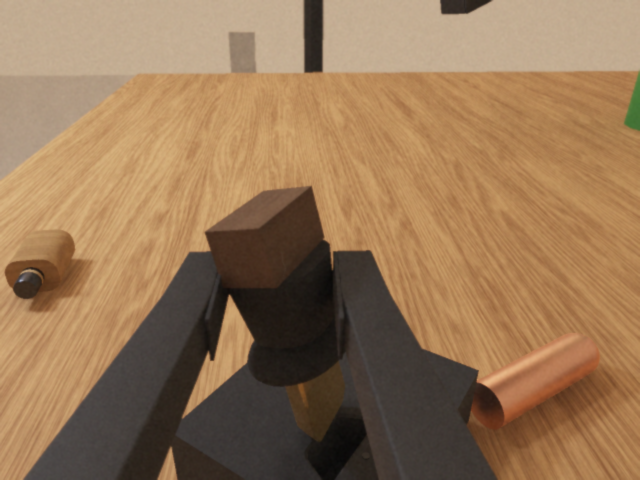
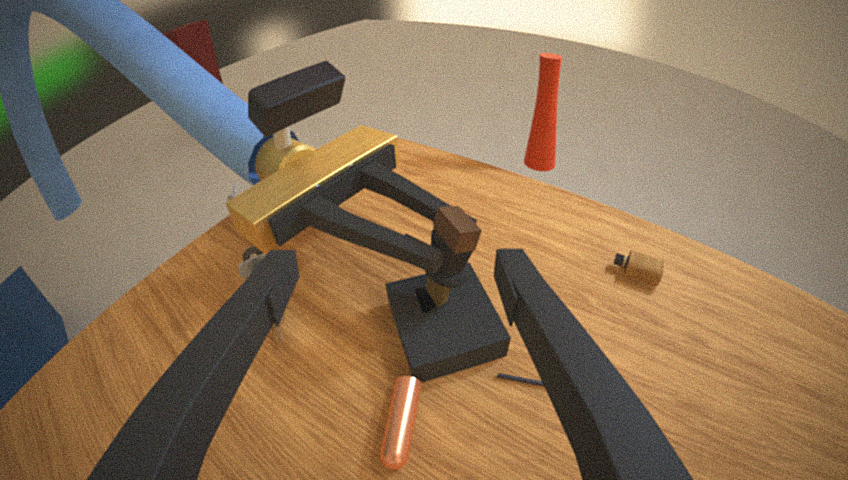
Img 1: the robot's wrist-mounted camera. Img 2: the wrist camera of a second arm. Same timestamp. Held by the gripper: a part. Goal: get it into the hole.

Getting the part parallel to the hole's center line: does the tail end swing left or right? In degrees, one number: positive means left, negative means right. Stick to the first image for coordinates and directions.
-13.9
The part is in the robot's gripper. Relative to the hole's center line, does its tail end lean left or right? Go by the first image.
left
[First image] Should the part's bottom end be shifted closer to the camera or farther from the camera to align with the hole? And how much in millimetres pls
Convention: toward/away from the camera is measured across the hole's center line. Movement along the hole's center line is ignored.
closer, 6.4 mm
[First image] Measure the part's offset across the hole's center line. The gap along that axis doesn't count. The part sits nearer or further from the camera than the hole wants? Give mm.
Further, 6.4 mm.
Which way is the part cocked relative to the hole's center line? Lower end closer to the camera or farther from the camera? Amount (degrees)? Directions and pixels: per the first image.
closer, 5.9°
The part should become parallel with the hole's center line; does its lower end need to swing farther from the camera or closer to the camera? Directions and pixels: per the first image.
farther
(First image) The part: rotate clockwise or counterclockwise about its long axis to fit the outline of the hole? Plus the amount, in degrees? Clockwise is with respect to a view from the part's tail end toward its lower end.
clockwise, 9.2°
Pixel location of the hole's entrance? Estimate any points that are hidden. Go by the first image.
(337, 441)
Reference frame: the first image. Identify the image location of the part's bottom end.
(322, 418)
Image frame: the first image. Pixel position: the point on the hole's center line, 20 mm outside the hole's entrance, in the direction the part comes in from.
(339, 386)
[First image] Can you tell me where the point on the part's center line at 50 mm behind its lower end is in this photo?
(276, 261)
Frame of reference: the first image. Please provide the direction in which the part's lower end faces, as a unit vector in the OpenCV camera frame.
[0.23, 0.91, 0.36]
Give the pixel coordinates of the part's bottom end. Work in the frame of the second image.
(436, 298)
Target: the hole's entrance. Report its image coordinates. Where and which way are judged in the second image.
(425, 298)
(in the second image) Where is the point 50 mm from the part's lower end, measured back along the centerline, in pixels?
(453, 238)
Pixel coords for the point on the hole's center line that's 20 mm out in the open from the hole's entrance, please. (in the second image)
(424, 279)
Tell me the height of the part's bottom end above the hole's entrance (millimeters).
1.7 mm
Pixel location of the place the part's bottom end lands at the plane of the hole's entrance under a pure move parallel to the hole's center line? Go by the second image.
(436, 299)
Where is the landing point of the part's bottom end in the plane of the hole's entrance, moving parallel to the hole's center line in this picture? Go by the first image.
(322, 422)
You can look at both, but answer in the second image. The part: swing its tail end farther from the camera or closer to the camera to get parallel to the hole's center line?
closer
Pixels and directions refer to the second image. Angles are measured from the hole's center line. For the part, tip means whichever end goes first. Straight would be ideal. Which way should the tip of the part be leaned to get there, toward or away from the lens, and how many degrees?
Away from the lens, 6.1°
